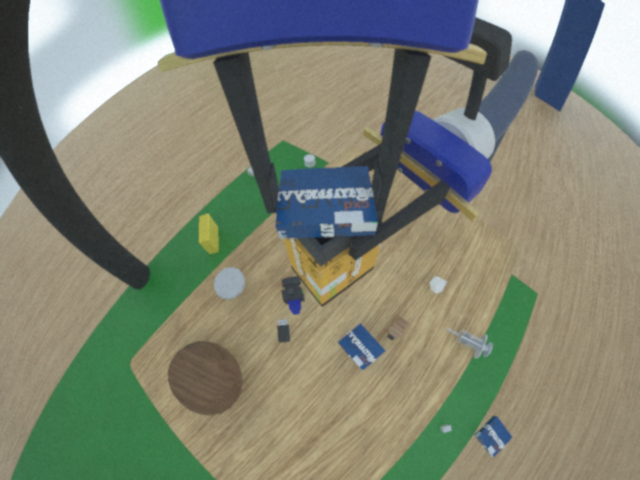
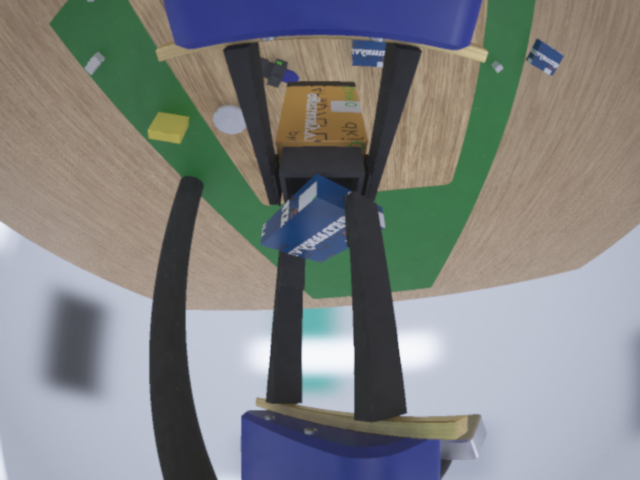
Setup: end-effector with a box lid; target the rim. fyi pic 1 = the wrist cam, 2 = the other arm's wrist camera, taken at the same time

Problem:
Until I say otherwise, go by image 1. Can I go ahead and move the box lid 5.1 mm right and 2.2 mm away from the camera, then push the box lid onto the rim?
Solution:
No. Turn the box lid 36° counterclockwise, as seen from its rear end. Then make that move, and slide it straight on.
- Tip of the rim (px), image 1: (333, 207)
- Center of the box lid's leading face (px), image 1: (326, 207)
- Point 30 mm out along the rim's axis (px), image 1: (334, 174)
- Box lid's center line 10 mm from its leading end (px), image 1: (325, 197)
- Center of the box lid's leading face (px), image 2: (319, 215)
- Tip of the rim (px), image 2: (321, 206)
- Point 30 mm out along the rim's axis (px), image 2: (321, 253)
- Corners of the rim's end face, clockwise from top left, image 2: (278, 173), (365, 173), (353, 231), (289, 231)
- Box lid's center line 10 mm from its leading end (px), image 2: (319, 230)
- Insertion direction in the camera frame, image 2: [0.00, -0.87, 0.50]
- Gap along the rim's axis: 2.7 mm
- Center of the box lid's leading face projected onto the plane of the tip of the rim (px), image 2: (319, 212)
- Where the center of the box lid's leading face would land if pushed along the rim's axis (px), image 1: (326, 209)
